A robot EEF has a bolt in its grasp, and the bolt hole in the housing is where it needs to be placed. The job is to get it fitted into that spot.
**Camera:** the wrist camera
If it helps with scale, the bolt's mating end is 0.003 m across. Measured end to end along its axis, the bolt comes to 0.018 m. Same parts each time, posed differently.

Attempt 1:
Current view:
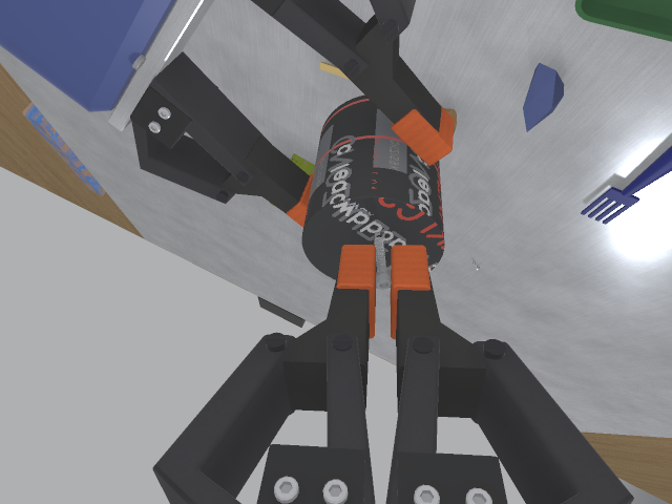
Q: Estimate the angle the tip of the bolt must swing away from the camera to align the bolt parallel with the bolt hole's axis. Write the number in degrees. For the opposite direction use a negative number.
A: -3.0
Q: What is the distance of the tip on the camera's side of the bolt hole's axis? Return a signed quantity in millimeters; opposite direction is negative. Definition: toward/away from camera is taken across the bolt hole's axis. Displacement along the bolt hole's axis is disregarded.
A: -1
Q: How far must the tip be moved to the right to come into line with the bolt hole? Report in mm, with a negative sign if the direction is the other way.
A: 0
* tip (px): (378, 239)
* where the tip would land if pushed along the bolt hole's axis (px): (378, 239)
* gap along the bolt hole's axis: 0 mm

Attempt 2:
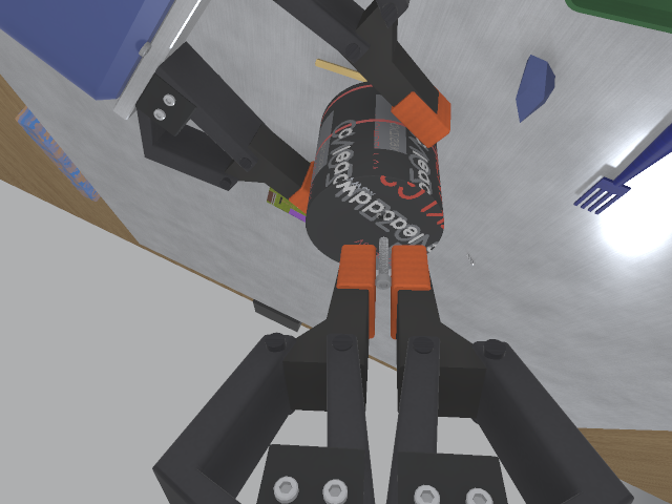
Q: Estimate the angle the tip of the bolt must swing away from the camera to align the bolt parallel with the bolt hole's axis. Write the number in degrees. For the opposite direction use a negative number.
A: -2.5
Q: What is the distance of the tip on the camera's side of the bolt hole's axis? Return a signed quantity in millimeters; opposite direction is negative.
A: -2
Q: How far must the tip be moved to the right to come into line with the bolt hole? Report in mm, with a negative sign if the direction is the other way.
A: -1
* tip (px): (383, 239)
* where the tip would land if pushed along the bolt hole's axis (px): (384, 220)
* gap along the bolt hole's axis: 8 mm

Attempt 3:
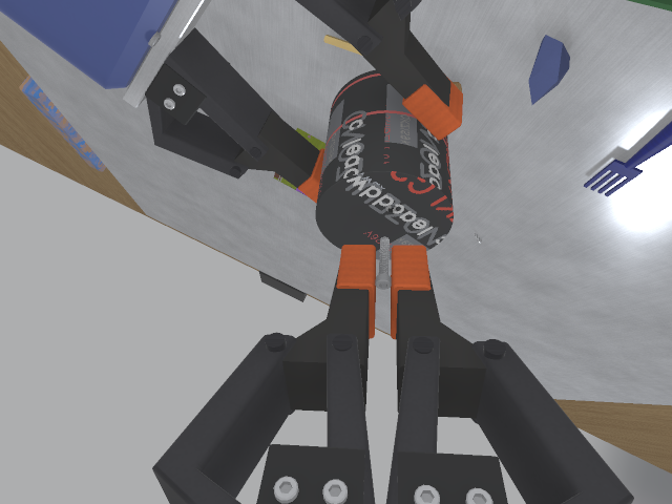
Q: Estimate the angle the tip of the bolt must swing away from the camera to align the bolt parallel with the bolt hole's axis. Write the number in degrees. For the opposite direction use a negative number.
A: -5.9
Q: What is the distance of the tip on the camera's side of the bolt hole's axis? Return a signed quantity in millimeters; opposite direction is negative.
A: -2
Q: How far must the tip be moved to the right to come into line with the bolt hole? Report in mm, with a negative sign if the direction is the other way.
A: +2
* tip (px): (384, 239)
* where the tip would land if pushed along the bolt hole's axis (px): (385, 213)
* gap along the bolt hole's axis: 11 mm

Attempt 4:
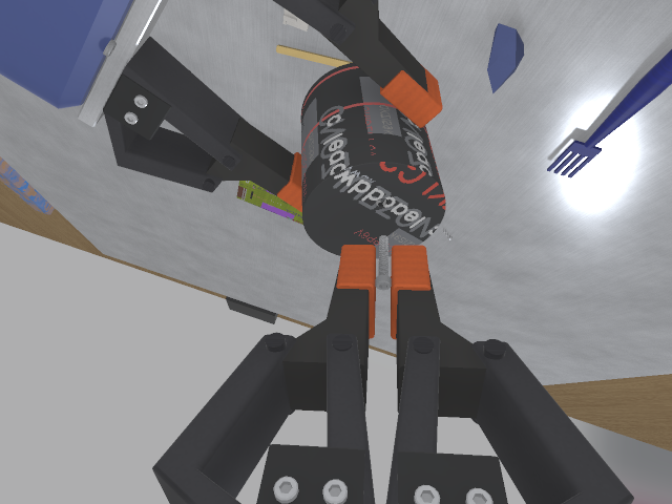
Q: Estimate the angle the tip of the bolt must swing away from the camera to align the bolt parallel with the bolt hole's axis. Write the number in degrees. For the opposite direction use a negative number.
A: -1.6
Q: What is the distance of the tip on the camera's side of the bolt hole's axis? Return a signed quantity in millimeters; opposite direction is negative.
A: -8
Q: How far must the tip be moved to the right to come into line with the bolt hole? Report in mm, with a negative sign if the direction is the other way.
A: +1
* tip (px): (383, 238)
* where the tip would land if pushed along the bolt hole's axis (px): (381, 219)
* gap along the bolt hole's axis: 8 mm

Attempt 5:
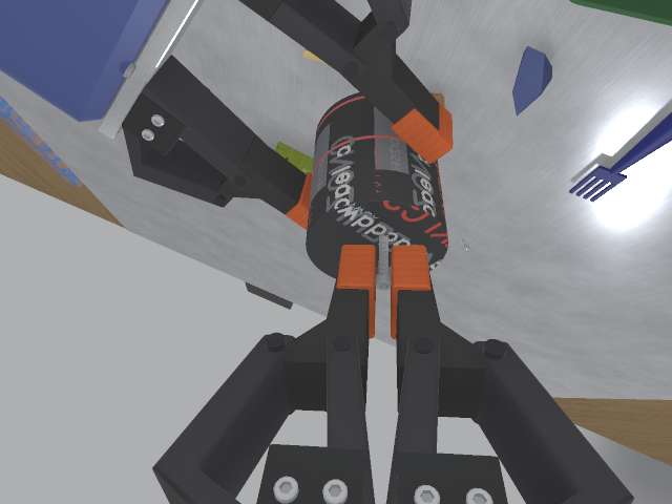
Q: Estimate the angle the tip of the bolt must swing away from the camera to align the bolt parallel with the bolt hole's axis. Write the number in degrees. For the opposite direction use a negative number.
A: -2.0
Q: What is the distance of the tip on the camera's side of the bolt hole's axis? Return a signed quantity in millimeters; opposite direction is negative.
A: 0
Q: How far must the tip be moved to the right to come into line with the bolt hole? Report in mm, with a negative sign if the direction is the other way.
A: 0
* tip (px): (383, 238)
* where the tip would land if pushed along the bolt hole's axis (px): (383, 237)
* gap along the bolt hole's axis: 0 mm

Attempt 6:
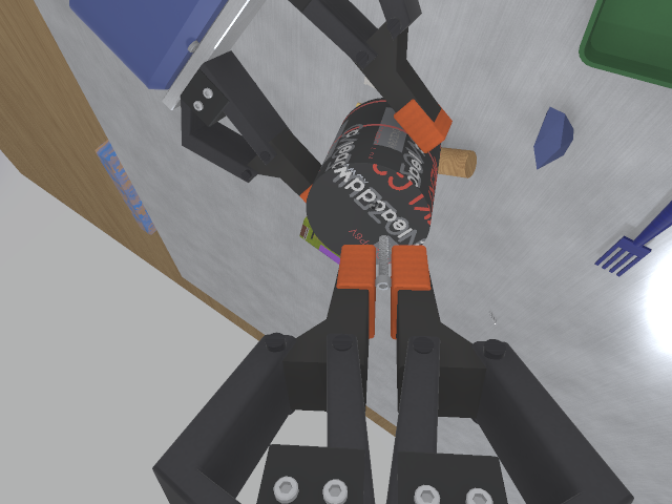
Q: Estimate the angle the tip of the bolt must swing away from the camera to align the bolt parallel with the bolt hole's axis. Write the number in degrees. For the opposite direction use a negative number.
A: +8.5
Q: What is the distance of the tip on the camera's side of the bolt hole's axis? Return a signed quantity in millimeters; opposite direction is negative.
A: +5
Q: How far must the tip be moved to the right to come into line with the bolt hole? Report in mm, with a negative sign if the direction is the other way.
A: -6
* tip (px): (383, 238)
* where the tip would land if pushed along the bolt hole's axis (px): (393, 199)
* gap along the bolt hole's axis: 21 mm

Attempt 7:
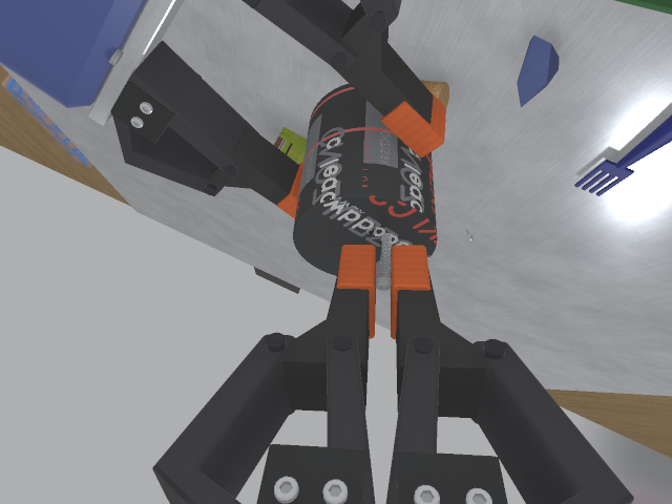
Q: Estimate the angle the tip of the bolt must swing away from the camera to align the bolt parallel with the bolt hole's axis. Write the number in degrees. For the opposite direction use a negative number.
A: +5.0
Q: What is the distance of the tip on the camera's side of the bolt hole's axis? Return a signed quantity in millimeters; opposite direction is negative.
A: -1
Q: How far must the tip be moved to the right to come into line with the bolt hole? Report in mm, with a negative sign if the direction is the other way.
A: -5
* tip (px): (387, 235)
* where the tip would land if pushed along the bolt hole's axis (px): (387, 234)
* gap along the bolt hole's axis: 0 mm

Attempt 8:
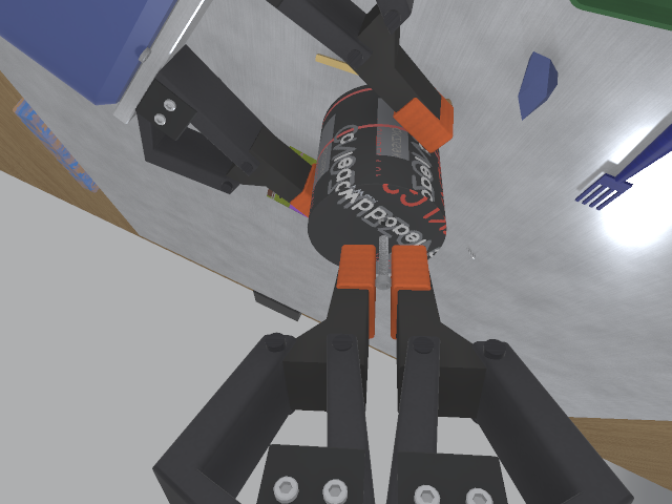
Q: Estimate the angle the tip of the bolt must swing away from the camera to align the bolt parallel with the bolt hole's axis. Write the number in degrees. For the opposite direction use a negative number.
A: 0.0
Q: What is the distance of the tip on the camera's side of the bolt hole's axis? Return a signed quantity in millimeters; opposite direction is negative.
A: 0
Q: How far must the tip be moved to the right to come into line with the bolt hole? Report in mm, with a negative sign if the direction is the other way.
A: 0
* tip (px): (383, 238)
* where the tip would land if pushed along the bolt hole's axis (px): (384, 222)
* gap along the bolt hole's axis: 7 mm
